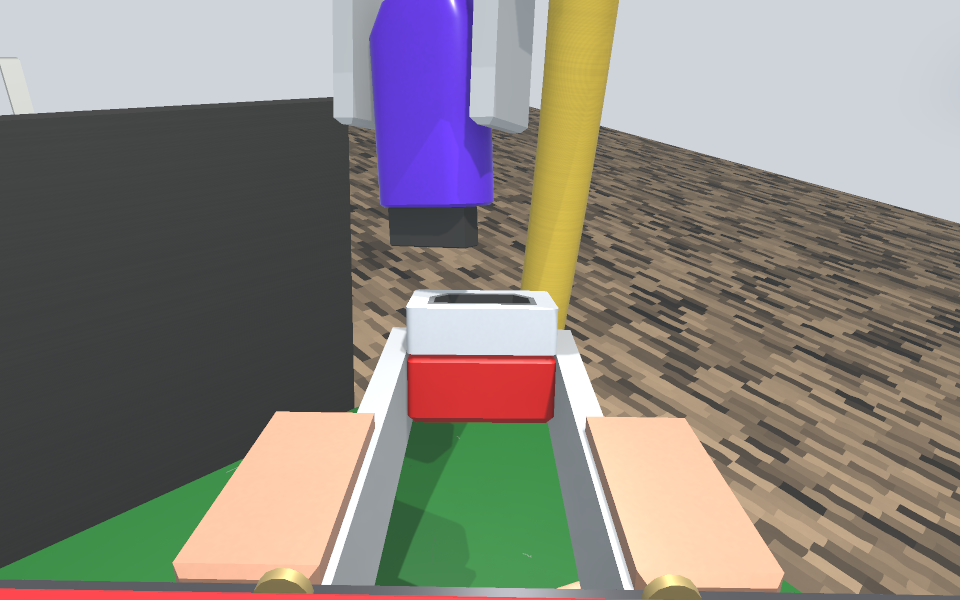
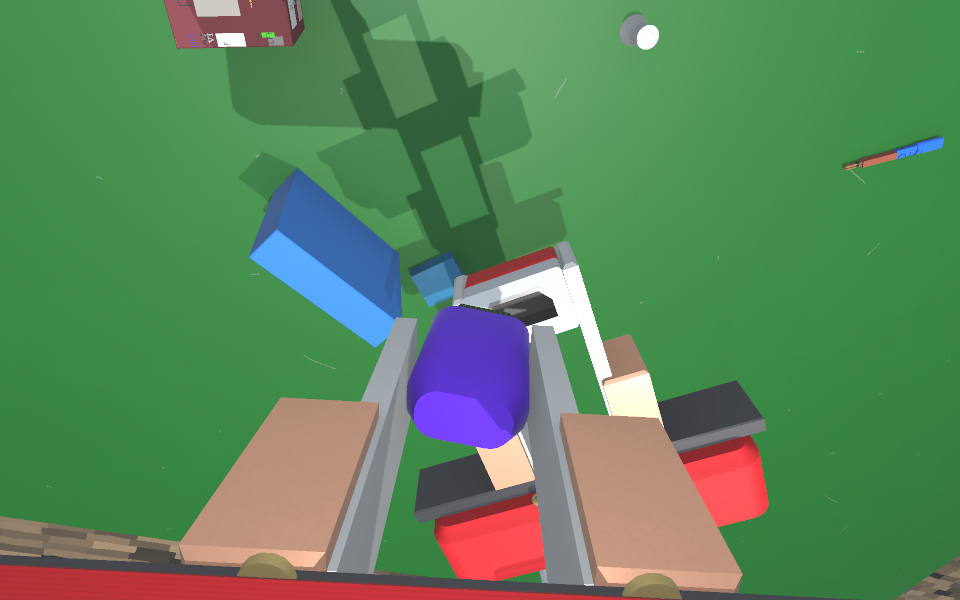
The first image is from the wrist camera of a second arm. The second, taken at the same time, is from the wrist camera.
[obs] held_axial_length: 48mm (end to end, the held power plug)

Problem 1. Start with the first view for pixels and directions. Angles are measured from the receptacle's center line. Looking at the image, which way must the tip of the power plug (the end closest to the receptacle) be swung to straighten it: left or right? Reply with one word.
left
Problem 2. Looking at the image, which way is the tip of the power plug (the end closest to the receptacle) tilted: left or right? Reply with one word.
right
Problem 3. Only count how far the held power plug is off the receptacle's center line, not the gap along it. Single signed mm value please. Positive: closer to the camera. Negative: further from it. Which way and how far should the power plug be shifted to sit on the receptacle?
5.0
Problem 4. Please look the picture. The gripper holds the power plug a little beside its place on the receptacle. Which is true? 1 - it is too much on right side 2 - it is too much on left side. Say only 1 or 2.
2
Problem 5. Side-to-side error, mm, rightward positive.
-9.2 mm
